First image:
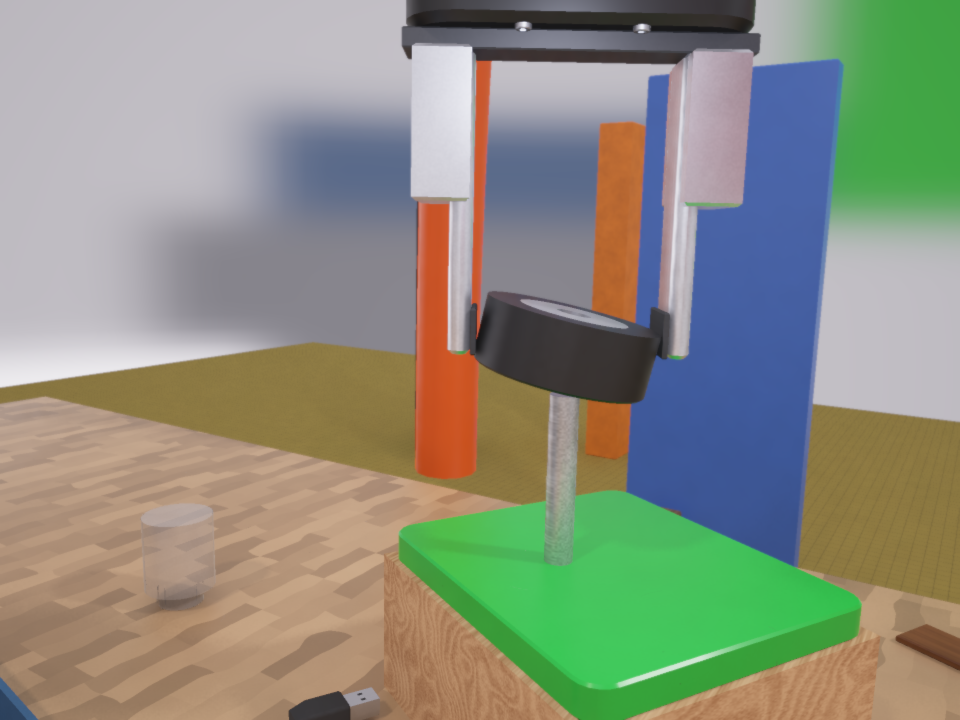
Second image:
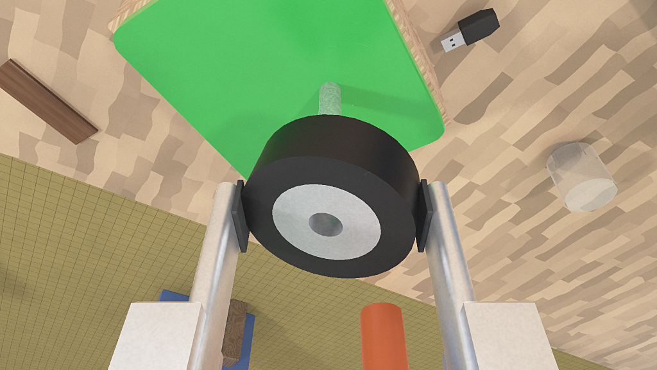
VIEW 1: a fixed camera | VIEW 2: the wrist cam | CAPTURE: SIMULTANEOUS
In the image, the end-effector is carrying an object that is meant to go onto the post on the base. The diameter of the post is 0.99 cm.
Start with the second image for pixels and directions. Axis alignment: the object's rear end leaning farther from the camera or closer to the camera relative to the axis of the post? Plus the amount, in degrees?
Closer, 2°

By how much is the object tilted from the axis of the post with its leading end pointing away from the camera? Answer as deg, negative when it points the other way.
2

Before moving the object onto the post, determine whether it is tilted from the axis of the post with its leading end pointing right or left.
Right

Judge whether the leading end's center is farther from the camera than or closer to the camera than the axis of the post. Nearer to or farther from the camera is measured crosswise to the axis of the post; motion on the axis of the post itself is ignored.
Closer
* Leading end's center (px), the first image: (557, 376)
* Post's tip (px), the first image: (564, 394)
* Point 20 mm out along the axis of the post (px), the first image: (567, 334)
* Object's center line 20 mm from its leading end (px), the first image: (573, 316)
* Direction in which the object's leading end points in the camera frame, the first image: [-0.23, 0.96, 0.19]
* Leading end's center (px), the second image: (338, 180)
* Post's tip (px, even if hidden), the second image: (329, 179)
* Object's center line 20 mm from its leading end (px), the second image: (326, 222)
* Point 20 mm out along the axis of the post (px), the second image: (329, 220)
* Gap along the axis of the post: 7 mm
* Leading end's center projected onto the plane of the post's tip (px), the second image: (338, 166)
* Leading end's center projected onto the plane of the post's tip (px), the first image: (556, 398)

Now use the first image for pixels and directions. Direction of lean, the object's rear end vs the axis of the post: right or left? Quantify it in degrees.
Right, 12°

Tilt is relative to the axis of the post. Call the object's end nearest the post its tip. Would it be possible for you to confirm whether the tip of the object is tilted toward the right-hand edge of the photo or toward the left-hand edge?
It is tilted toward the left-hand edge.
